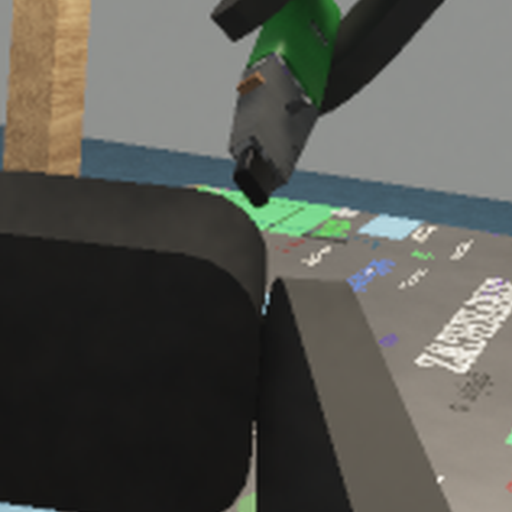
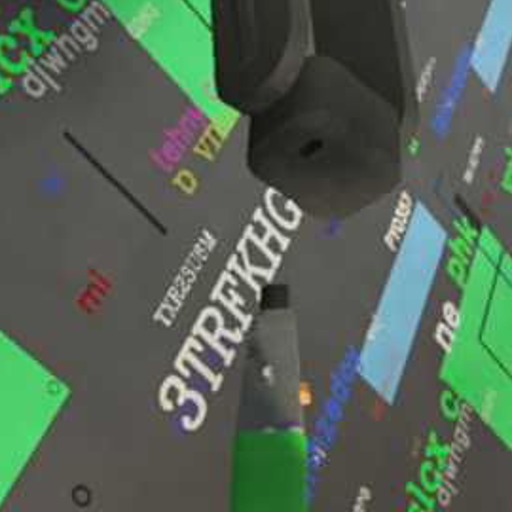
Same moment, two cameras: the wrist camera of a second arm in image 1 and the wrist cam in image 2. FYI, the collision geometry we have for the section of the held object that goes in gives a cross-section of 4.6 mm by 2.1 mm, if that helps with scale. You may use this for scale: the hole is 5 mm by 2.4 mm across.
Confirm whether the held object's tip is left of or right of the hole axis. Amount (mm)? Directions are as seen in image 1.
3.8 mm right
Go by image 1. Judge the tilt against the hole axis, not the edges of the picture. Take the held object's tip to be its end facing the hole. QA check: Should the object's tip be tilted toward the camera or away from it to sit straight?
The tip should be tilted 5.9° toward the camera.
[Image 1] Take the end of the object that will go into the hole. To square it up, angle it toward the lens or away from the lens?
Toward the lens
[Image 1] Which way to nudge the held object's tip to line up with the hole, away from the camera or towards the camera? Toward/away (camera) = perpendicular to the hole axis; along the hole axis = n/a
towards
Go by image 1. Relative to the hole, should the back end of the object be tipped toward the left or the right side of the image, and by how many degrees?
Toward the left side, 3.7 degrees
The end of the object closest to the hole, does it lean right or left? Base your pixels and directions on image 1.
It leans left.
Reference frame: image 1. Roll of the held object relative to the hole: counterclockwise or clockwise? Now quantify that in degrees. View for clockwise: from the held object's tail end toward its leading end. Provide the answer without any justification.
38.7 degrees clockwise
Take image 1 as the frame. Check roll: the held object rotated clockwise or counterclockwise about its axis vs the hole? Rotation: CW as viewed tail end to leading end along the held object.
clockwise
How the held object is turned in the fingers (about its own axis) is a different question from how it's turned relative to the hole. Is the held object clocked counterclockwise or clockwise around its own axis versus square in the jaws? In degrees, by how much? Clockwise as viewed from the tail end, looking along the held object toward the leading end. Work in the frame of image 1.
8.6 degrees counterclockwise
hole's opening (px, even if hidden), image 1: (194, 259)
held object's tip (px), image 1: (250, 188)
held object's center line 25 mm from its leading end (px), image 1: (277, 102)
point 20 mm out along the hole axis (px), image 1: (212, 181)
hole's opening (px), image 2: (310, 148)
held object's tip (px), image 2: (275, 288)
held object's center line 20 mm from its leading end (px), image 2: (271, 392)
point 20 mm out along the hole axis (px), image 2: (308, 238)
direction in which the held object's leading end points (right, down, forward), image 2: [0.07, -0.79, 0.61]
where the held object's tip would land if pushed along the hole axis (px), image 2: (281, 149)
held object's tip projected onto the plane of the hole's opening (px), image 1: (233, 308)
